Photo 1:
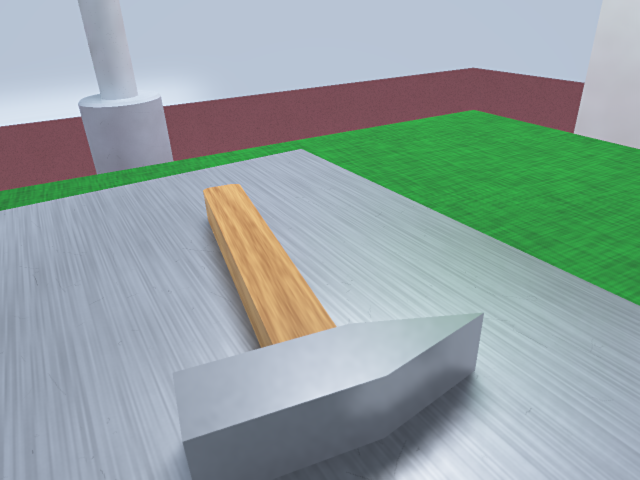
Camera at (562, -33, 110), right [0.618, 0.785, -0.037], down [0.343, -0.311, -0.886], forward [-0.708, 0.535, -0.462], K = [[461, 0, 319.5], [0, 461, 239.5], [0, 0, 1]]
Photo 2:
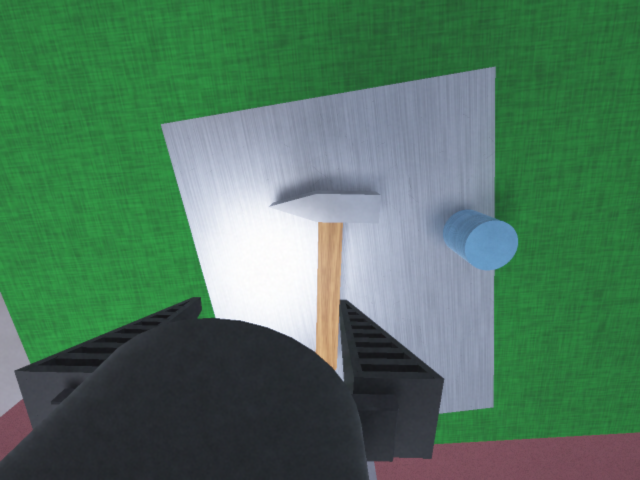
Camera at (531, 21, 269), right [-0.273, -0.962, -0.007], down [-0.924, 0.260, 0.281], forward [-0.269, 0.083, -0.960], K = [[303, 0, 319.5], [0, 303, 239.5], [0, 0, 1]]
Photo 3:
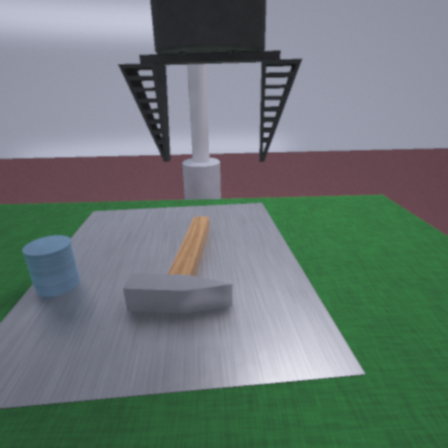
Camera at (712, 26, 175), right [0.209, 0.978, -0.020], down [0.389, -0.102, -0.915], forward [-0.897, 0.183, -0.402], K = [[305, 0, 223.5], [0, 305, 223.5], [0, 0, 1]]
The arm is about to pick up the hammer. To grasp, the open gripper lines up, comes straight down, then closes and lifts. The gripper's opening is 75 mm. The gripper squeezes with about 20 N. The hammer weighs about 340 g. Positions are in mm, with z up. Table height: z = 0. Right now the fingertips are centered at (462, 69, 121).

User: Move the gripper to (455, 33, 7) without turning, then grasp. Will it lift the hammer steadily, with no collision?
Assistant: Yes.

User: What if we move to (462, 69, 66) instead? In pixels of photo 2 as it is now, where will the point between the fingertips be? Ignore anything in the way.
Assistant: (282, 267)

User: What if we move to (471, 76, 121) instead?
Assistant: (252, 292)
